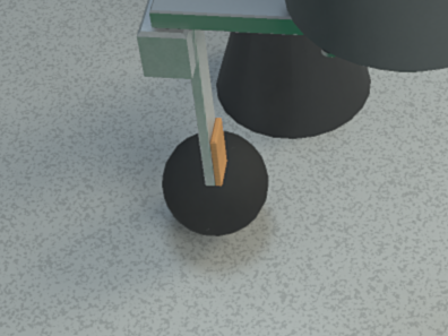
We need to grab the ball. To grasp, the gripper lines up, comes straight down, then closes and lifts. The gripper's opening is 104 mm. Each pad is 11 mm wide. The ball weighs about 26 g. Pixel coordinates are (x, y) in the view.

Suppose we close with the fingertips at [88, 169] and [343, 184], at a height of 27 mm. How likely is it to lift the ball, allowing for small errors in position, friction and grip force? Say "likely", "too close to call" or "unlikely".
too close to call
